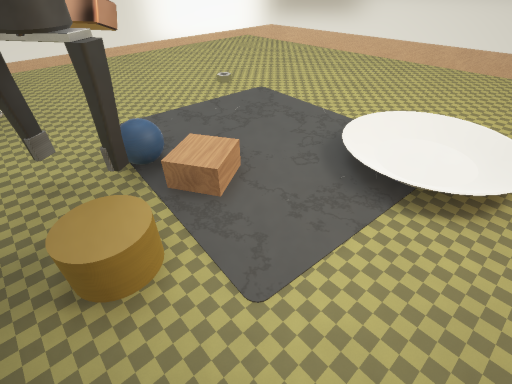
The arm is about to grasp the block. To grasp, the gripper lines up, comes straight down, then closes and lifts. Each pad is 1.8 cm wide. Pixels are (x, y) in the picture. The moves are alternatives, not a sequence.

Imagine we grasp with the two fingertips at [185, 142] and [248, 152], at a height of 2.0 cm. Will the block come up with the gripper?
Yes

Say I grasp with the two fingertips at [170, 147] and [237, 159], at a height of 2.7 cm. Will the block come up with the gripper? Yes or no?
Yes

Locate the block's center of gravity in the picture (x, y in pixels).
[204, 162]

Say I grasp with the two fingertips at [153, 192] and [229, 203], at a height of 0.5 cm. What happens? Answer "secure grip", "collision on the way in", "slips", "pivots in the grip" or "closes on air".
closes on air

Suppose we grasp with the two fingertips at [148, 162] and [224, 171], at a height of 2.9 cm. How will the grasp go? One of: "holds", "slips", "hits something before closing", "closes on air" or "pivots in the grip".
holds

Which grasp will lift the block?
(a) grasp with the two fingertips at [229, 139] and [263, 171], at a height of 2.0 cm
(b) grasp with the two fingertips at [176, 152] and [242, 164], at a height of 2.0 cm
(b)

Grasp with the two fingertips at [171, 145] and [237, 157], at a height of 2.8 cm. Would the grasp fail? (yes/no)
no

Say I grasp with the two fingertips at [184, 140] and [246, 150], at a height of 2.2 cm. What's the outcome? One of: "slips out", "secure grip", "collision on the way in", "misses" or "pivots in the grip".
secure grip
